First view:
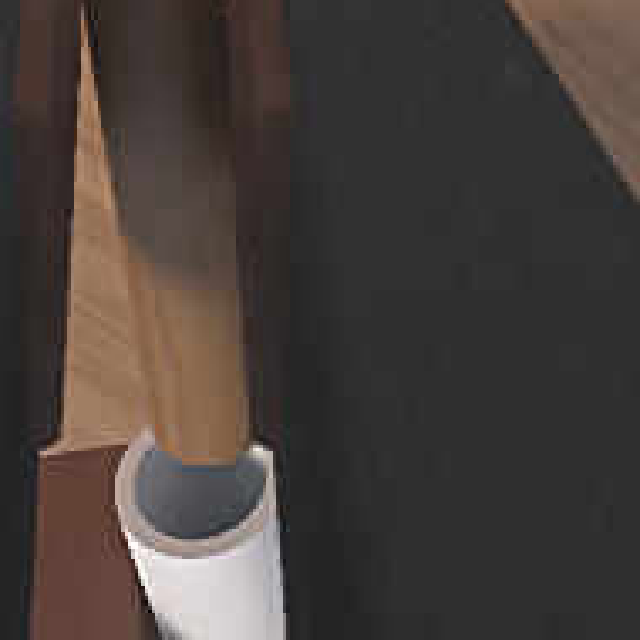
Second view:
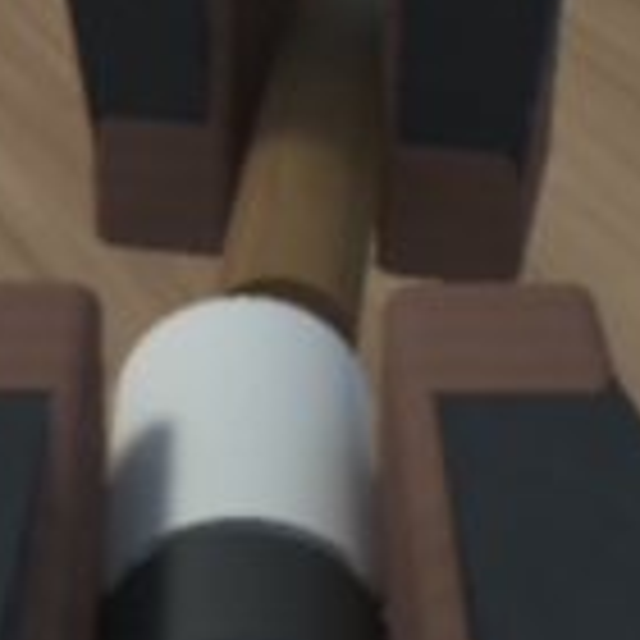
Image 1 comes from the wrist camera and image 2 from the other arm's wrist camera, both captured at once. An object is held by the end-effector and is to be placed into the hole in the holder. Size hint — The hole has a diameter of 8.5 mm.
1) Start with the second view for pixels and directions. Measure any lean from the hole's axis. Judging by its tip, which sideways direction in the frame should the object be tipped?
Right
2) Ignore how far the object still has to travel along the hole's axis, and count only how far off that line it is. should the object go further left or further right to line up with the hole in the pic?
further left
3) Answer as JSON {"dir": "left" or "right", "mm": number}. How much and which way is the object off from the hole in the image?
{"dir": "right", "mm": 1.7}
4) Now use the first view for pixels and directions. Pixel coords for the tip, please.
[207, 414]
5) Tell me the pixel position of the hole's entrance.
[199, 477]
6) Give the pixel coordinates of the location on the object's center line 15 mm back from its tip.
[182, 229]
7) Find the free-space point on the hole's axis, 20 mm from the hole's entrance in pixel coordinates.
[124, 242]
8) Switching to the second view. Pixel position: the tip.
[278, 345]
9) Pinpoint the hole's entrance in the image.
[242, 407]
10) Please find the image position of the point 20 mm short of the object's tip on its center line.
[317, 156]
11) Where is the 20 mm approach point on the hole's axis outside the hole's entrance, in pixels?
[242, 202]
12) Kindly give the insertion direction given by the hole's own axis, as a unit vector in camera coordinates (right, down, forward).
[-0.01, 0.50, -0.87]
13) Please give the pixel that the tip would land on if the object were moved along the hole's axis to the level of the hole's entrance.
[280, 407]
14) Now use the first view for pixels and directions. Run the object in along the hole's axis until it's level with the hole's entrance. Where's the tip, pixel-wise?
[226, 473]
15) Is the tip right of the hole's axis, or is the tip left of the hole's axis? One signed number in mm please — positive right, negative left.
1.6
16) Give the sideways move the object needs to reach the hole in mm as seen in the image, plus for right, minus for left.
-1.6 mm
